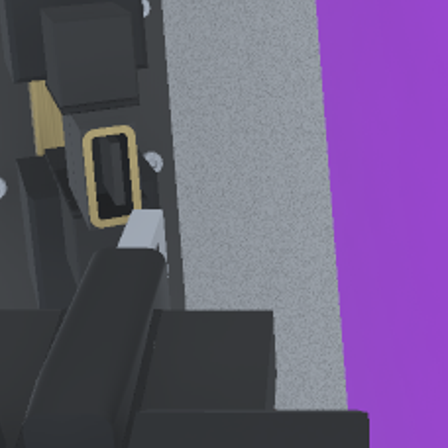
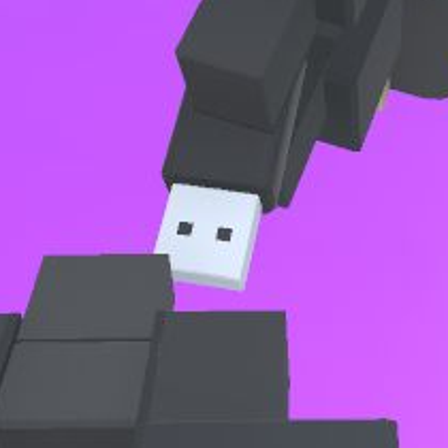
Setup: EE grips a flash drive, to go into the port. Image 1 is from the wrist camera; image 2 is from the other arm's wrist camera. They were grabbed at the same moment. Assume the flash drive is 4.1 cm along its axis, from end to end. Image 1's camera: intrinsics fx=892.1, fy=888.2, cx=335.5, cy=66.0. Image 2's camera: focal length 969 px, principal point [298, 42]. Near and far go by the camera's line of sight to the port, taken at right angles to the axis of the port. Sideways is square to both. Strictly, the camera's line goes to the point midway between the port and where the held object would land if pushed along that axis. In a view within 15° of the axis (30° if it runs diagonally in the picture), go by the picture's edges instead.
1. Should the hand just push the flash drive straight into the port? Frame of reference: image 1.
No. Tilt the flash drive's tail end 26 degrees right, pivoting on its tip. Move the flash drive 11 mm closer to the camera. Then guide it straight in.
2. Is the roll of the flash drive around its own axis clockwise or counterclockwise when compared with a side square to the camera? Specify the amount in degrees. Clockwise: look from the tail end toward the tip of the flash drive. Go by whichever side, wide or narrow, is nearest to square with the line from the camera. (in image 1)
Counterclockwise, 21 degrees
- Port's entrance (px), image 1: [112, 176]
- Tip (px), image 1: [150, 244]
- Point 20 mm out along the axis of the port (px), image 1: [140, 221]
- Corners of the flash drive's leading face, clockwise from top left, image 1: [131, 208], [163, 208], [169, 278], [138, 278]
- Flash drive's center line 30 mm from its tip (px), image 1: [100, 389]
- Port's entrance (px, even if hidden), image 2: [110, 277]
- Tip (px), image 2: [197, 279]
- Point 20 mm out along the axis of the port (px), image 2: [135, 173]
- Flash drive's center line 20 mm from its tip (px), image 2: [230, 143]
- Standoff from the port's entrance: 3 mm
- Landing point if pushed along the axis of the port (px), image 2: [194, 299]
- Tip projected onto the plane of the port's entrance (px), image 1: [146, 236]
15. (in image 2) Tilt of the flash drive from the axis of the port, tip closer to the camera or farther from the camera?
Farther
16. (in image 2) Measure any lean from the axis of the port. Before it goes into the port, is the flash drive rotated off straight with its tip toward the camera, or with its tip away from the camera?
It's rotated with its tip away from the camera.
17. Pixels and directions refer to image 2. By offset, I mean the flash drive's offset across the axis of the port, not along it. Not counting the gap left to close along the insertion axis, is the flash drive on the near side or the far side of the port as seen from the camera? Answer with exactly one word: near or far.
far
